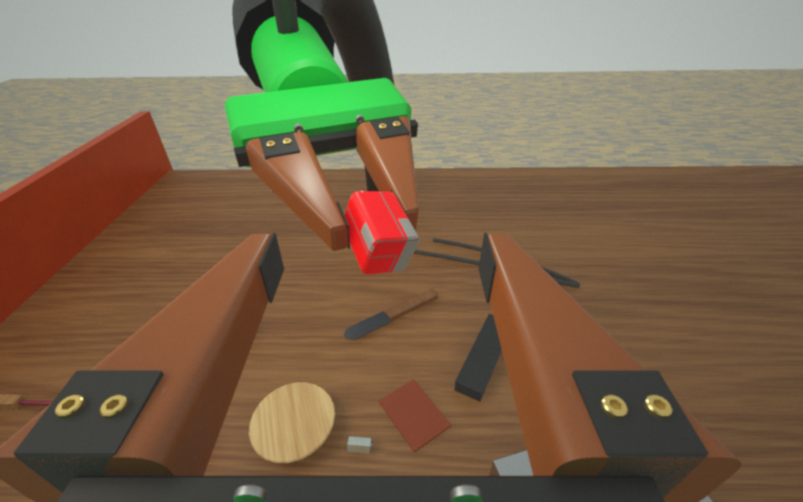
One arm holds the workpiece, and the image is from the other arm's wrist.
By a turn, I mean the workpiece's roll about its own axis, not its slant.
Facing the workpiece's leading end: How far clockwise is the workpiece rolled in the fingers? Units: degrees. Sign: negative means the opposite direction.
16

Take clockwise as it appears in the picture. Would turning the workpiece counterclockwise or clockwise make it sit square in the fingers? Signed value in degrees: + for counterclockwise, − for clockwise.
16

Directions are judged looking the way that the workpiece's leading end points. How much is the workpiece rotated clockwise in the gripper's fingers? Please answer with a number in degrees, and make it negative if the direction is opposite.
-16
